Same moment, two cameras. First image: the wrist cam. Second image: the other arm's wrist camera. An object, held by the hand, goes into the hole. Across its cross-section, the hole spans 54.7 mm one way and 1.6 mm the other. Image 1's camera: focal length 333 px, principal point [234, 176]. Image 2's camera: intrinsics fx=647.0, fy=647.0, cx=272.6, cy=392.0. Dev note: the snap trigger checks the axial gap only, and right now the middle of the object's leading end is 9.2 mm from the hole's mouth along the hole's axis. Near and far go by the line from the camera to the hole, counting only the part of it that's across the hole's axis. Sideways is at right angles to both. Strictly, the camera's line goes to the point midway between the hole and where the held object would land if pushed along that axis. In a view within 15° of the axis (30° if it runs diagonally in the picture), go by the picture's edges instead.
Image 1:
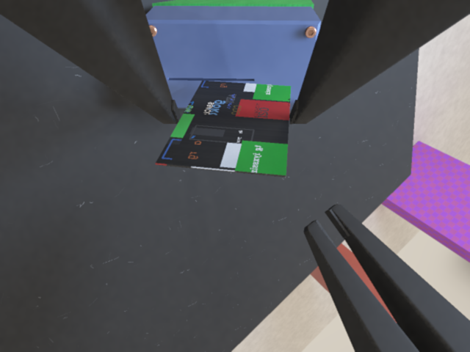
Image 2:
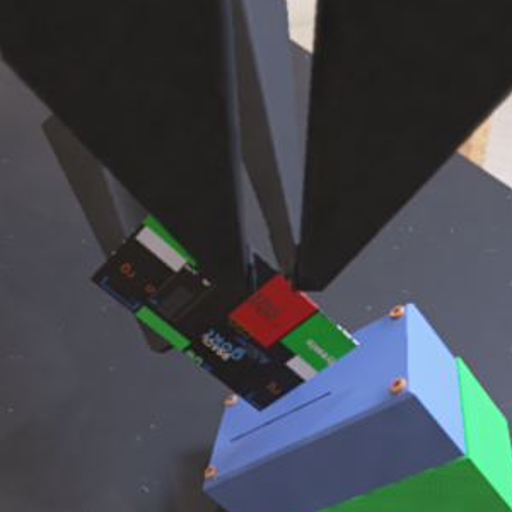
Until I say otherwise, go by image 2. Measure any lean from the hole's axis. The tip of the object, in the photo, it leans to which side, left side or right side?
right

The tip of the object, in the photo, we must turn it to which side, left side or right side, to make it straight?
left

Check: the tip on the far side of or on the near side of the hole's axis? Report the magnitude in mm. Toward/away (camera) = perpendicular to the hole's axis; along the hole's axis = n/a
Near side, 10.9 mm

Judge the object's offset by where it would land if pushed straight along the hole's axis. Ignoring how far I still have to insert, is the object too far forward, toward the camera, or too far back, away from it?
It's too far forward.

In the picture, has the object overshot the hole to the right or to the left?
It has overshot to the right.

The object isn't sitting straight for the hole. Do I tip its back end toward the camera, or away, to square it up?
Toward

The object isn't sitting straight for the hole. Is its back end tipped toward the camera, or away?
Away
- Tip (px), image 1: [245, 83]
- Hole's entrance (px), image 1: [211, 79]
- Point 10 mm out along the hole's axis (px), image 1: [209, 86]
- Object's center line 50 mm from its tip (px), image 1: [232, 125]
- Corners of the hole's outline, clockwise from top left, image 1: [169, 77], [253, 78], [253, 81], [169, 80]
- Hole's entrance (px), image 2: [277, 418]
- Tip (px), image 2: [306, 380]
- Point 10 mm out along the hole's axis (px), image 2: [262, 403]
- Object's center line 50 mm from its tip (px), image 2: [210, 300]
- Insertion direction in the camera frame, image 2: [0.62, 0.64, 0.45]
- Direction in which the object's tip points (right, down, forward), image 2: [0.72, 0.58, 0.39]
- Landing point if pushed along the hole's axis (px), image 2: [320, 395]
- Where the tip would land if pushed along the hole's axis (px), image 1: [245, 77]
